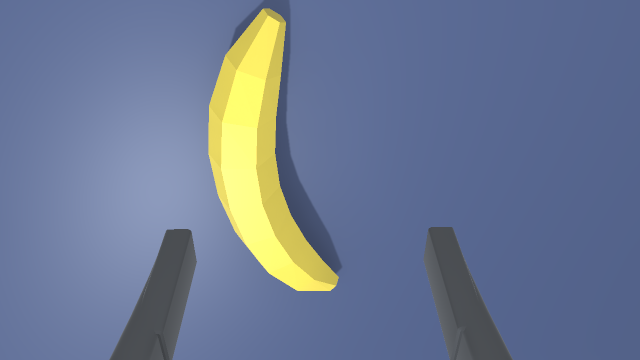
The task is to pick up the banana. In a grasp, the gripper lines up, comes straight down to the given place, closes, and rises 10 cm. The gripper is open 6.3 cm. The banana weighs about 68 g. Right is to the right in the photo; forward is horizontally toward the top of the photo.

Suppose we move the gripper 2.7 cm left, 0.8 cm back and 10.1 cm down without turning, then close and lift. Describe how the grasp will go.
It's held firmly, and lifts cleanly.

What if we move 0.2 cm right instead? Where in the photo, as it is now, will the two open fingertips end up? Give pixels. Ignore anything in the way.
(203, 245) and (433, 243)

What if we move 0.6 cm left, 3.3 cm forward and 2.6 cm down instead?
(174, 93) and (401, 92)
